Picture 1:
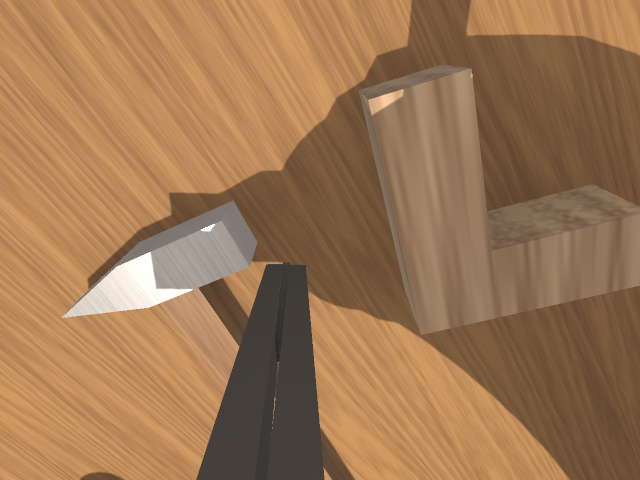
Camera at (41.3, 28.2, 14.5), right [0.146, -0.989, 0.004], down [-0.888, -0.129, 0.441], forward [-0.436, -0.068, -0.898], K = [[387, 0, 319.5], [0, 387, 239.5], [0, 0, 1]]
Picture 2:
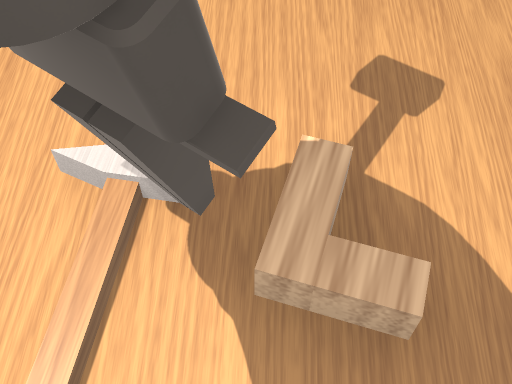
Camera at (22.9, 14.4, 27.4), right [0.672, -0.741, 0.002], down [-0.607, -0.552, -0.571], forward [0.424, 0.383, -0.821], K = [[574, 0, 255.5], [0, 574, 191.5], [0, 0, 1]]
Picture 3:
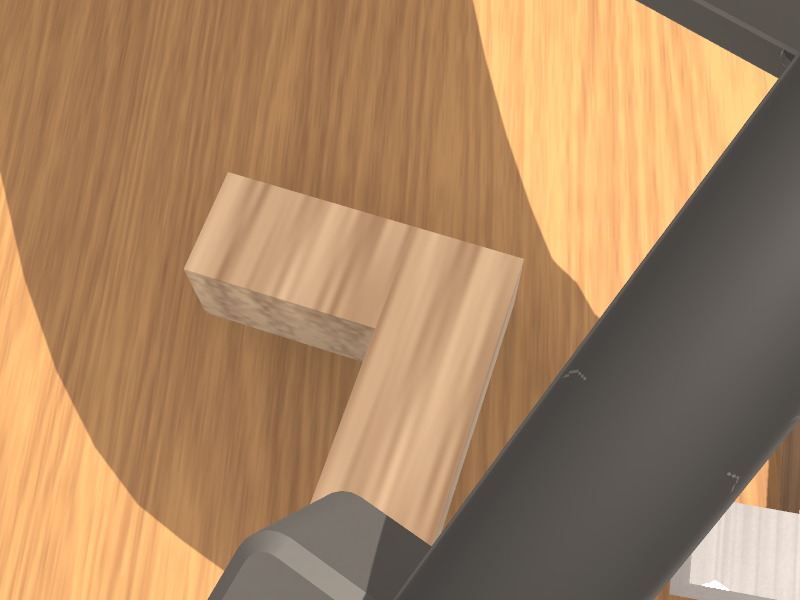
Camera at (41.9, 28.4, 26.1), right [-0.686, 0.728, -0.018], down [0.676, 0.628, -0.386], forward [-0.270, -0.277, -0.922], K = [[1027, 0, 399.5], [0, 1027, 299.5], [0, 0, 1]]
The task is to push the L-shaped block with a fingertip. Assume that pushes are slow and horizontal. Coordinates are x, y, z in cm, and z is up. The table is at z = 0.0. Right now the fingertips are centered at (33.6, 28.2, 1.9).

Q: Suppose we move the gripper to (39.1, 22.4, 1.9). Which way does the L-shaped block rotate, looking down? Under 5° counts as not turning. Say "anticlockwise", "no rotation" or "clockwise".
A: clockwise

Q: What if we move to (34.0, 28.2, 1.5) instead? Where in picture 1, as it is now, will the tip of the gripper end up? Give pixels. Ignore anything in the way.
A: (288, 258)
